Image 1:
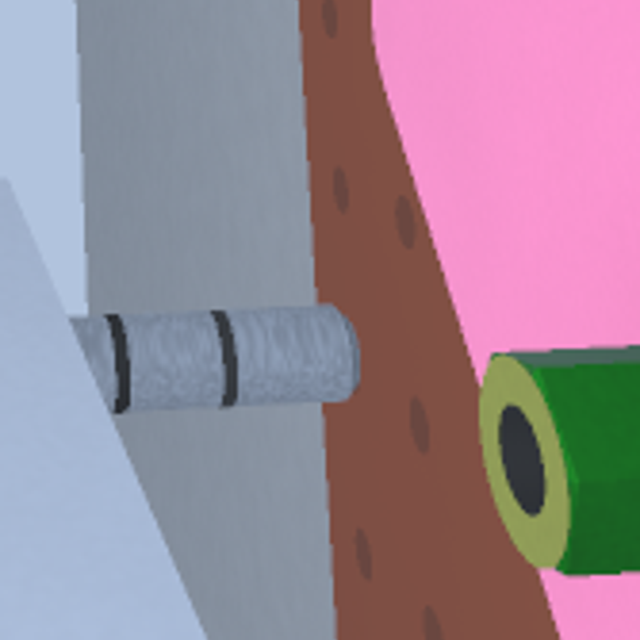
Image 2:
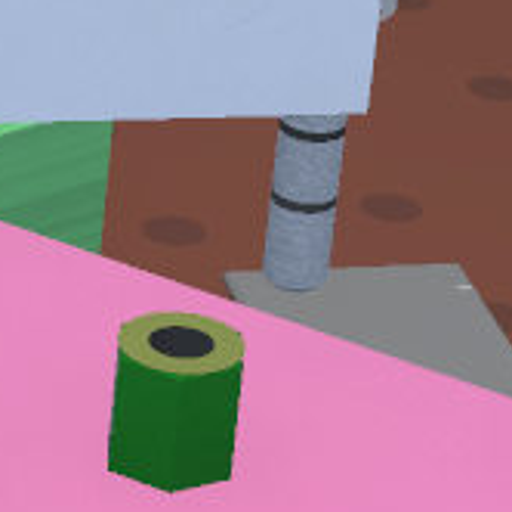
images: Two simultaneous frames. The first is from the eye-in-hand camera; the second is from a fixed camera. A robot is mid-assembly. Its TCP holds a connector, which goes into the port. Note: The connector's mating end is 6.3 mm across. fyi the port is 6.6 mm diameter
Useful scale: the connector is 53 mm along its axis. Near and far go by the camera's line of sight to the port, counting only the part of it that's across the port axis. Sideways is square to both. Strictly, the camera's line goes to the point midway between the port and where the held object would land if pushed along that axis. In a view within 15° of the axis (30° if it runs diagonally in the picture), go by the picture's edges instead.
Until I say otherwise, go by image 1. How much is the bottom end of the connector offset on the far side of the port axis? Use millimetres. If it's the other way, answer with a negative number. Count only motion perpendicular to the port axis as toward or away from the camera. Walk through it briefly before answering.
Image 1: tip at [349, 351], port at [522, 459]
Image 2: tip at [294, 281], port at [181, 342]
Let g be the gap along the axis, d the offset away from image 1's camera, and s the offset downward in image 1
s ≈ -7.2 mm
In image 1 it looks 10.1 mm out along the axis: 0.92 g + 0.39 d + 0.01 s = 10.1
In image 2 it looks 10.2 mm across the axis (right is positive): 0.73 d - 0.68 s = 10.2
Solving: g = 8.0 mm, d = 7.3 mm
So: 7.3

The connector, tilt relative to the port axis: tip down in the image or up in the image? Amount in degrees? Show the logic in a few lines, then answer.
Tip at [349, 351]
10 mm back along its center line: [212, 358]
If it were straight, that would be at [212, 358]
The difference has a component of 0.0 px up in the image
At about 15.43 px/mm, that's 0.0 / 15.43 = 0.0 mm
Its rear end leans asin(0.0 / 10) = 0° that way
So: 0°

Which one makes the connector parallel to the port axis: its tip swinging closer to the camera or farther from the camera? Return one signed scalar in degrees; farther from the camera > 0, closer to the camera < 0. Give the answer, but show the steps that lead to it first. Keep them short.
If it were straight, the connector would be seen about 72° from end-on
It's seen about 72° from end-on
Its rear end leans 72 - 72 = 0°
So: 0
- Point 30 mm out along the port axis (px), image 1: [66, 484]
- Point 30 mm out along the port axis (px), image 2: [211, 62]
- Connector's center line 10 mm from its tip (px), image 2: [304, 189]
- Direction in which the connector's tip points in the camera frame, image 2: [-0.12, 0.92, 0.37]
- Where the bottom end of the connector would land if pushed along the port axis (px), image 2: [285, 354]
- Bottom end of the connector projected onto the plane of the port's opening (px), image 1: [458, 346]

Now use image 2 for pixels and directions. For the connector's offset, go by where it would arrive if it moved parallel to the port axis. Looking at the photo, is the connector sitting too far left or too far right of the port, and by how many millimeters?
Too far right, 10.2 mm

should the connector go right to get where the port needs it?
no
